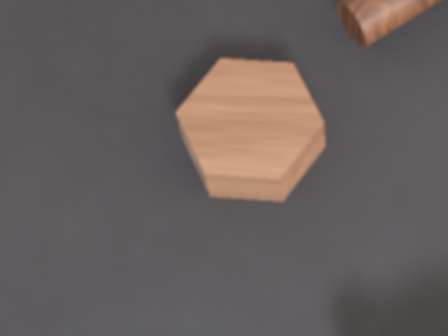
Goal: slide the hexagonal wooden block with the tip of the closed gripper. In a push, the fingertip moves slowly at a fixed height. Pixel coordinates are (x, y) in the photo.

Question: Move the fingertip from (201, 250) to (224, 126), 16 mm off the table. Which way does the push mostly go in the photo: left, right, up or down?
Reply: up

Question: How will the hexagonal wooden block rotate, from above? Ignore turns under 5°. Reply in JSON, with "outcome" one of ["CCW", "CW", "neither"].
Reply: {"outcome": "CW"}
